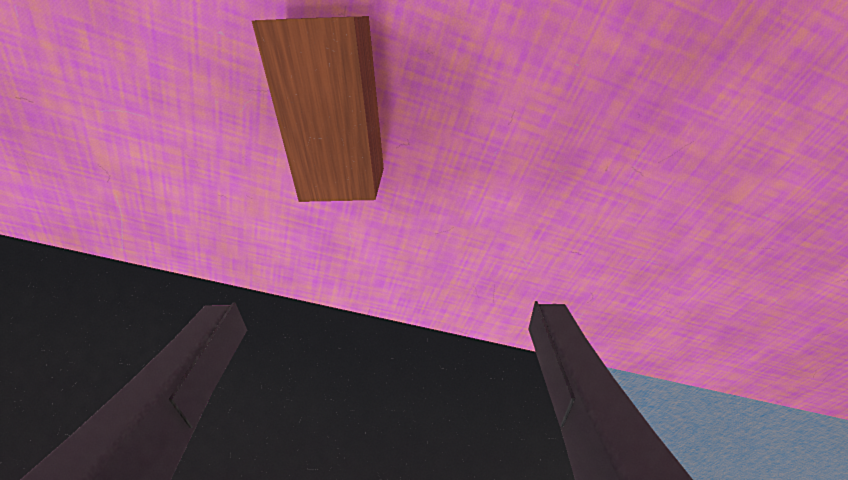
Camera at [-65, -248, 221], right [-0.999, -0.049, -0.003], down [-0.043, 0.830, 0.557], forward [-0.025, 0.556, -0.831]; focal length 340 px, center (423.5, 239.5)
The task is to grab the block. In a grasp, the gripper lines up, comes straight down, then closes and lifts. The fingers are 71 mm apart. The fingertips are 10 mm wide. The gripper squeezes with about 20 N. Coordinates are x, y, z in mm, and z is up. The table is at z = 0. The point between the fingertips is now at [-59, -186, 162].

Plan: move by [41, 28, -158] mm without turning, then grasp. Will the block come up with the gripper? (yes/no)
yes
